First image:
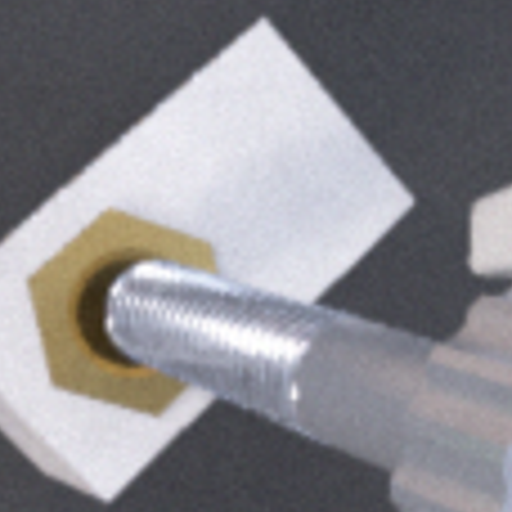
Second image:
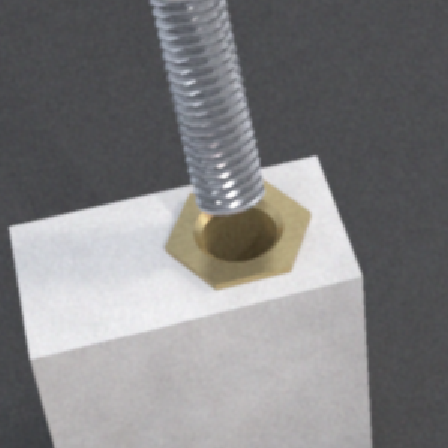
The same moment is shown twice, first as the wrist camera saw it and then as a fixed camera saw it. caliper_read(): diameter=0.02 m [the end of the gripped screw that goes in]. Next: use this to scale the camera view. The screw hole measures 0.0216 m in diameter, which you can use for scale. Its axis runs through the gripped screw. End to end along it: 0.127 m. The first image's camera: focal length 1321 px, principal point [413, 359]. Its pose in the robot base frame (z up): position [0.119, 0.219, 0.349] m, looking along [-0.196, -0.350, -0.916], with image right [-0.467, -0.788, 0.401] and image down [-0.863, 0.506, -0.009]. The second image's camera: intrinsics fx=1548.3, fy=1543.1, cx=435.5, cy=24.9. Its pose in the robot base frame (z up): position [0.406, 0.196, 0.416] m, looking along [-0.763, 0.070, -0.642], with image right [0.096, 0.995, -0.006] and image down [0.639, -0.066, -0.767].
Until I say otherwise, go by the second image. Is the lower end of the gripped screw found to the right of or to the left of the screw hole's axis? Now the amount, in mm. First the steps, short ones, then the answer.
Leading end at [231, 198], screw hole at [238, 228]
Gap along the axis ≈ 11.9 mm
Pushed straight in, it lands at [235, 227]
Its miss has a component of 3.3 px left
Scale that way ≈ 3.55 px/mm
Offset = 3.3 / 3.55 = 0.9 mm
Final answer: 0.9 mm left
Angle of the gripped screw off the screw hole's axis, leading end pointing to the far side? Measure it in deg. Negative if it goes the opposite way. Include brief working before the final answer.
Leading end at [231, 198]
50 mm back along its center line: [196, 36]
If it were straight, that would be at [213, 64]
The difference has a component of 37.3 px to the far side
At about 2.45 px/mm, that's 37.3 / 2.45 = 15.2 mm
Its back end leans asin(15.2 / 50) = 18° that way, so its leading end points to the near side
Final answer: -18
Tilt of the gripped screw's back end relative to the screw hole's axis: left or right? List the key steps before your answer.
Leading end at [231, 198]
50 mm back along its center line: [196, 36]
If it were straight, that would be at [213, 64]
The difference has a component of 14.3 px left
At about 3.85 px/mm, that's 14.3 / 3.85 = 3.7 mm
Its back end leans asin(3.7 / 50) = 4° that way, so its leading end points right
Final answer: left
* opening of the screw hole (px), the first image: [133, 312]
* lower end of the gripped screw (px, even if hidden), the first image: [153, 310]
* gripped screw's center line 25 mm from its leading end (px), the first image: [217, 334]
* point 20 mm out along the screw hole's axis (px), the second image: [232, 179]
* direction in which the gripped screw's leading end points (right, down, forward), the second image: [0.14, 0.91, 0.39]
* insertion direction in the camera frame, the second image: [0.01, 0.77, 0.64]
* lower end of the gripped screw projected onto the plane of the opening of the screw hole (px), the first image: [140, 313]
